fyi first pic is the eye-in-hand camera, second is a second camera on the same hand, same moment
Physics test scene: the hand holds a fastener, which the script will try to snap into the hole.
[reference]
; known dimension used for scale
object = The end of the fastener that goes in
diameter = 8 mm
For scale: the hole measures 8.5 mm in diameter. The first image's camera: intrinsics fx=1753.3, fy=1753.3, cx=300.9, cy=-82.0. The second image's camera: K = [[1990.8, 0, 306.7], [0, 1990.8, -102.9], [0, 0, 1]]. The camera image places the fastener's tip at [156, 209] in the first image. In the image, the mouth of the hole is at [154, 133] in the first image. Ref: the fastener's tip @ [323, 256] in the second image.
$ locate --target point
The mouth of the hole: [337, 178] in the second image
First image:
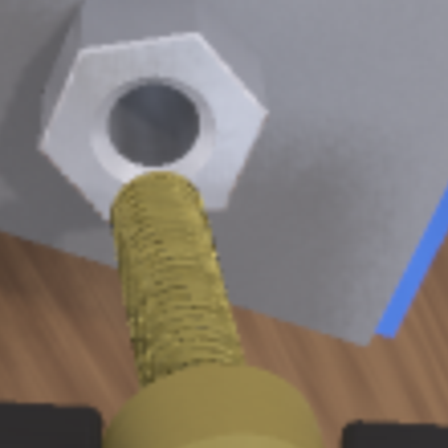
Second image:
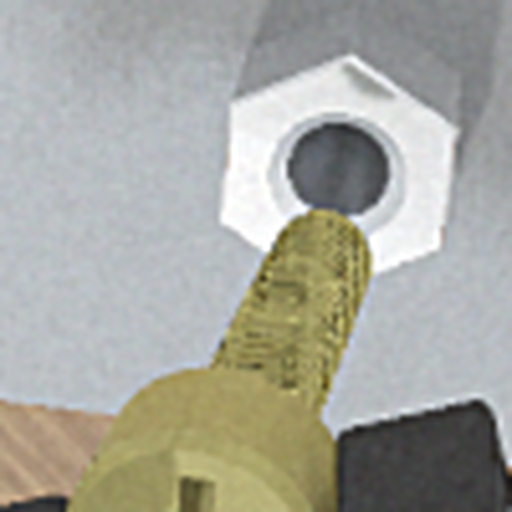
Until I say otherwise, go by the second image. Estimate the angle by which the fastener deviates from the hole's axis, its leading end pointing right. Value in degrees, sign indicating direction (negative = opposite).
6
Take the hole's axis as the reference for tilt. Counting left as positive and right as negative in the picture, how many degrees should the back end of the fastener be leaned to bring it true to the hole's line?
-6°
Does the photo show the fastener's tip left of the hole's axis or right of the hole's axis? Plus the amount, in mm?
0 mm
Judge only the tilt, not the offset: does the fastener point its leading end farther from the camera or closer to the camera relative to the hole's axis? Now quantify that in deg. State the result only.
0°
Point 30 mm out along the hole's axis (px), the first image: [160, 317]
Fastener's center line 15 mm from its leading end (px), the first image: [179, 315]
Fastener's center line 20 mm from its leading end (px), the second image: [265, 390]
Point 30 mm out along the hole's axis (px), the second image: [303, 368]
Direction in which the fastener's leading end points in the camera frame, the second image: [0.20, -0.26, 0.94]
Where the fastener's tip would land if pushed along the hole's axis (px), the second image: [337, 178]
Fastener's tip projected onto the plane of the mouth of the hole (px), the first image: [154, 133]
